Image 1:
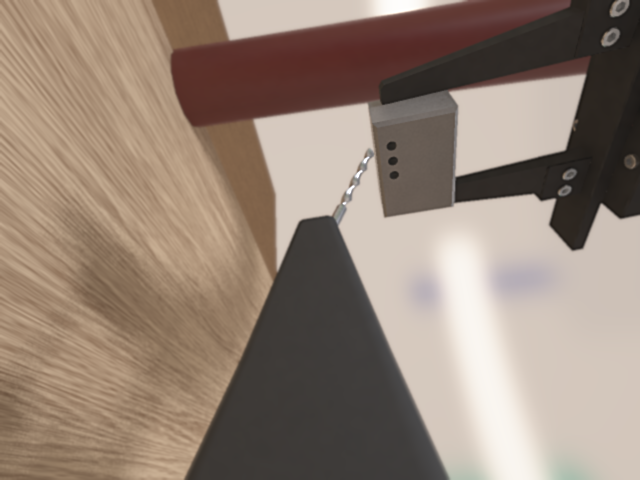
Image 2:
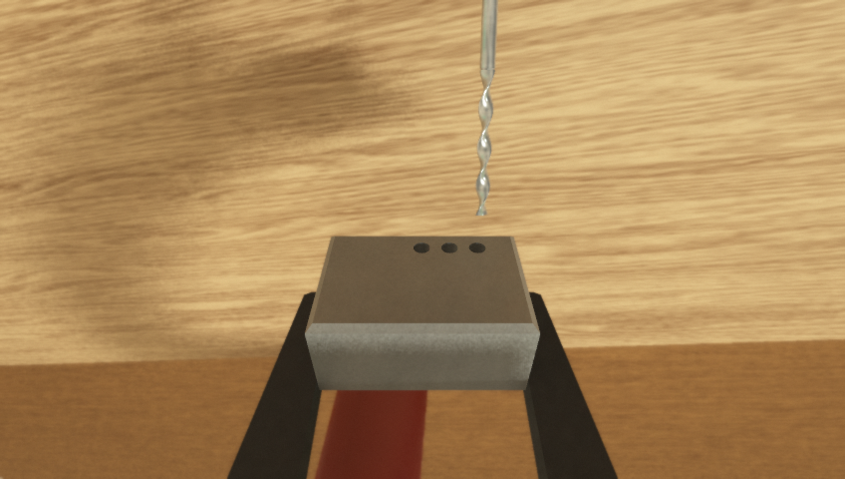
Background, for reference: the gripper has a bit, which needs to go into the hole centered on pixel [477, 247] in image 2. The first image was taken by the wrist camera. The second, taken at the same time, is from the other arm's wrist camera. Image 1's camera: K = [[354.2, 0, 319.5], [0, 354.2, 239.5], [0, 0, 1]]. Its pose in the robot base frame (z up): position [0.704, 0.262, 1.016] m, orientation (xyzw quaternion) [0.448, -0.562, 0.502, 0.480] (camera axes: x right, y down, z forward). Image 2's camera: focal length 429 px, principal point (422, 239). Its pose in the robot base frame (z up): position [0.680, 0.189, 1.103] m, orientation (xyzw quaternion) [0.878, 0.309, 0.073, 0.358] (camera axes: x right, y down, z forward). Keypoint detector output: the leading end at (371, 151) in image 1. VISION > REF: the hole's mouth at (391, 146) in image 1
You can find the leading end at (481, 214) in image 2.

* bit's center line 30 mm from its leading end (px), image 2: (487, 60)
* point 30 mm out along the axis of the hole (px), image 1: (407, 201)
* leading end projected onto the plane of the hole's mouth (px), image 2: (480, 227)
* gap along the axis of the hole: 3.4 mm
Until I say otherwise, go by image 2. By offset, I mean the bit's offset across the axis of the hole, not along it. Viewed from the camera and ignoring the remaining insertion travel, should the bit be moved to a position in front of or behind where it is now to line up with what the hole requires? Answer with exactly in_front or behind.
in_front
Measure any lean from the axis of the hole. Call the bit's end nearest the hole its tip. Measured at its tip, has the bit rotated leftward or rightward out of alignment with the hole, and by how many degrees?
Rightward, 4°
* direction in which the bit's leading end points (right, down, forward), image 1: [0.36, -0.69, 0.63]
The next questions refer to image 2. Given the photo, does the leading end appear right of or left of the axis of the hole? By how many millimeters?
right, 0.2 mm
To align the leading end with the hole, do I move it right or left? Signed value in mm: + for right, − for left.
-0.2
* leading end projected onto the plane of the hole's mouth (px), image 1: (370, 146)
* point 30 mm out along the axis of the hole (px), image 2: (492, 102)
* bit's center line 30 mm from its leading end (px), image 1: (340, 211)
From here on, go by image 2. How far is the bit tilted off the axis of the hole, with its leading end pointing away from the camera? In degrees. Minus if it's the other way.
-21
